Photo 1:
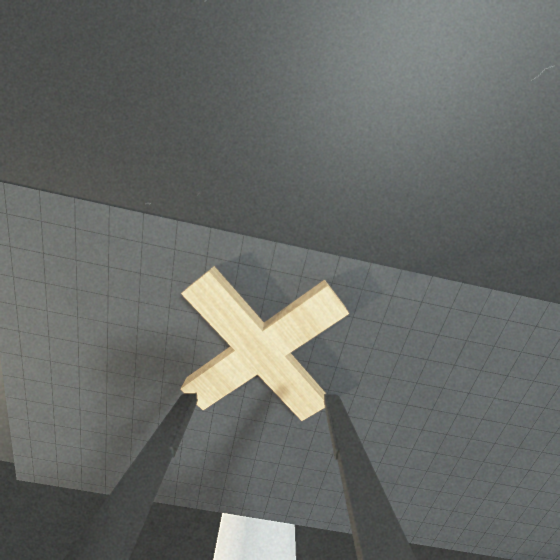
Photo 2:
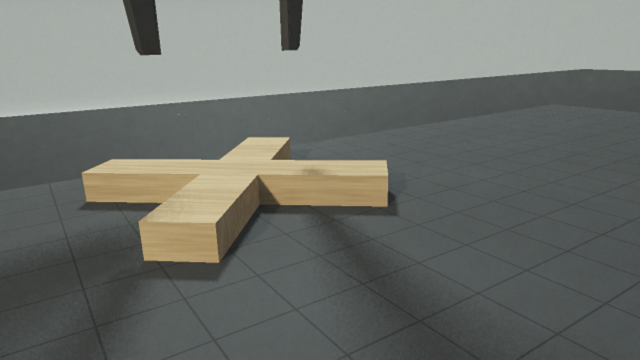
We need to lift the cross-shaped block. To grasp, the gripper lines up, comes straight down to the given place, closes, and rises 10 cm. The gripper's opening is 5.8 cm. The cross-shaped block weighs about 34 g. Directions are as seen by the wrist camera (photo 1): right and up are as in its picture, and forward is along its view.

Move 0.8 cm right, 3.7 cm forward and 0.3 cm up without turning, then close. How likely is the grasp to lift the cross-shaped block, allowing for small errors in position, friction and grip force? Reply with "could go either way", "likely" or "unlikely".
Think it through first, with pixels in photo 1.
Open fingertips: [230, 363] and [326, 364]
Their height above the table: 1.9 cm
Way in: clear.
Between the pads: nothing. They close 0.8 cm short of it.
Answer: unlikely

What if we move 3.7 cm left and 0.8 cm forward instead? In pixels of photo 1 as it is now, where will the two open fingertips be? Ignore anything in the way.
[127, 388] and [245, 390]

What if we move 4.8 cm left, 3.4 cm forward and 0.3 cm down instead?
[135, 375] and [232, 376]
